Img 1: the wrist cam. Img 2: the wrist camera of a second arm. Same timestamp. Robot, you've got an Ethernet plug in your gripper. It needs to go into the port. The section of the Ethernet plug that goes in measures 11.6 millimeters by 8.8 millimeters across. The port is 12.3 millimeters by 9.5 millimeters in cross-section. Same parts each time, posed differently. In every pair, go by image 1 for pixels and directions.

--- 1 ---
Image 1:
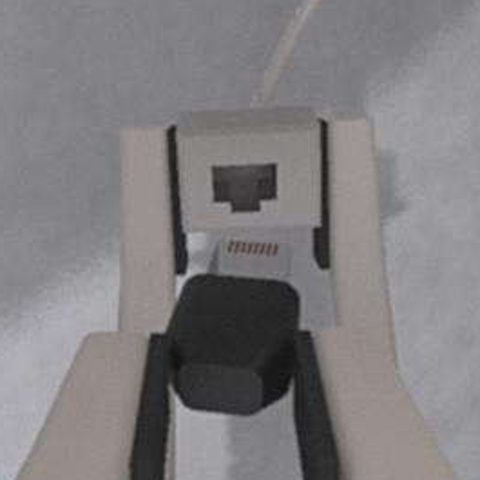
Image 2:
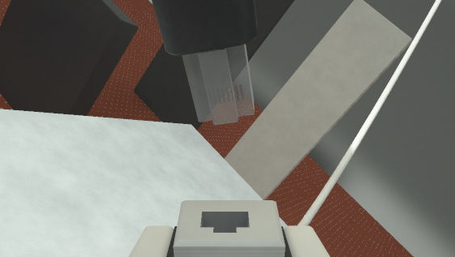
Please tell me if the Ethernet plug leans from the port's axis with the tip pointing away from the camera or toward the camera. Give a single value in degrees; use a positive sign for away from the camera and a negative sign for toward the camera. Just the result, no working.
-7
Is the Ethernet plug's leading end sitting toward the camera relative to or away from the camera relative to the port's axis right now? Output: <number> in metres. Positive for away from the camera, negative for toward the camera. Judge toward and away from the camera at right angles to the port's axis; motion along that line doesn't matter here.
0.0037
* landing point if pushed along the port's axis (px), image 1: (247, 201)
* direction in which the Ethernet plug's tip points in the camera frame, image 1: [0.18, -0.51, 0.84]

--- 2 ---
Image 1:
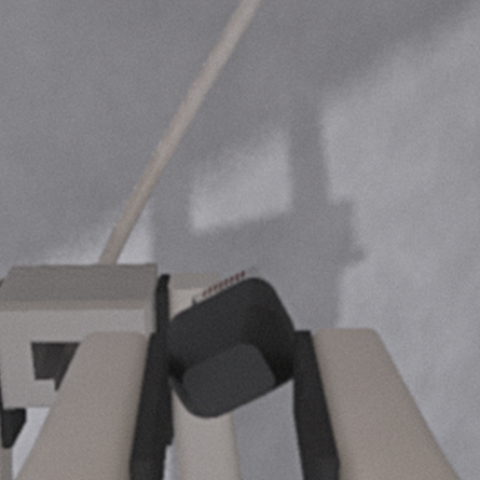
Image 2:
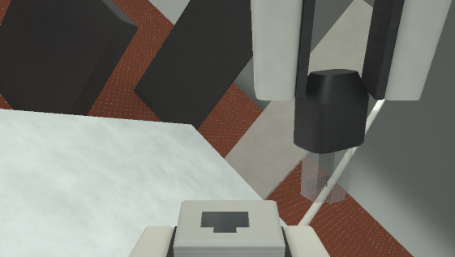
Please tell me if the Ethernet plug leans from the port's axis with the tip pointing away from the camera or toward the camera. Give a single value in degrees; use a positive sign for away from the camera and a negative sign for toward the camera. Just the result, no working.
5
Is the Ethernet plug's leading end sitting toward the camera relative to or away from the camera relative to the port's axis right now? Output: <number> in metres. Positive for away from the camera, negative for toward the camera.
-0.0167
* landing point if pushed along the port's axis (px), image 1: (233, 295)
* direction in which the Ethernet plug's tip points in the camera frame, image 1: [0.05, -0.29, 0.95]

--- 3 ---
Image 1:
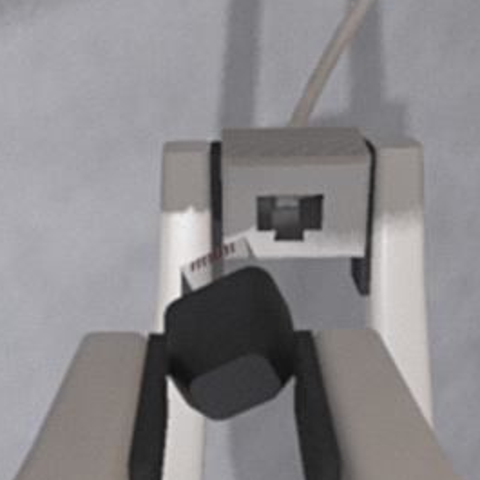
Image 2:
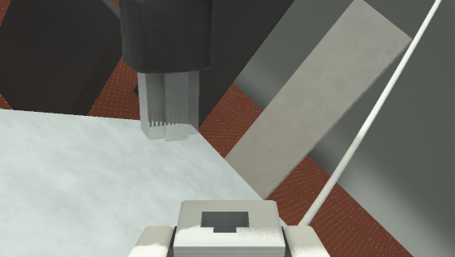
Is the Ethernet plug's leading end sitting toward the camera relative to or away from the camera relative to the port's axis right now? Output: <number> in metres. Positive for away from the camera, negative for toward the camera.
-0.0024
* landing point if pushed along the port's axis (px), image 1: (220, 208)
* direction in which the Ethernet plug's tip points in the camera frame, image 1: [-0.04, -0.47, 0.88]

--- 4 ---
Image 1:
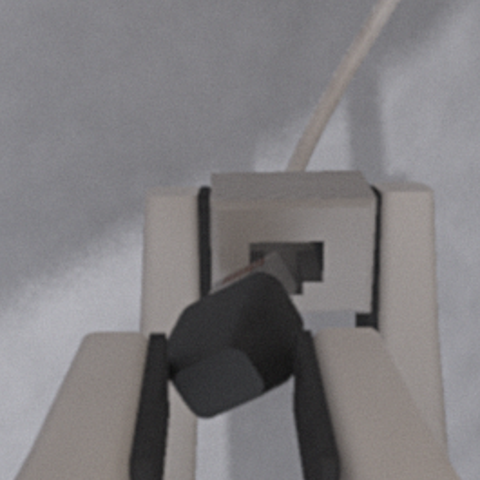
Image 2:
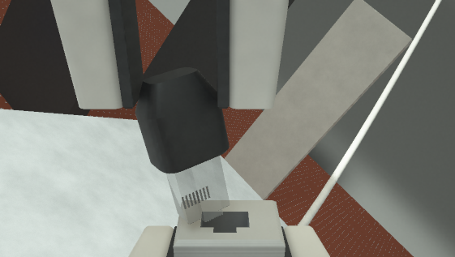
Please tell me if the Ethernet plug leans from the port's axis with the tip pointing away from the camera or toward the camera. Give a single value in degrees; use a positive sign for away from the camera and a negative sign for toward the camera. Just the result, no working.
2
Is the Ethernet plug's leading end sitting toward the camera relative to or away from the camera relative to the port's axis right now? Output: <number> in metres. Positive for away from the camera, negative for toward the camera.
0.0011
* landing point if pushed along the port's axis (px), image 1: (254, 273)
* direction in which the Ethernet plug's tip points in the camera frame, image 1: [0.19, -0.37, 0.91]
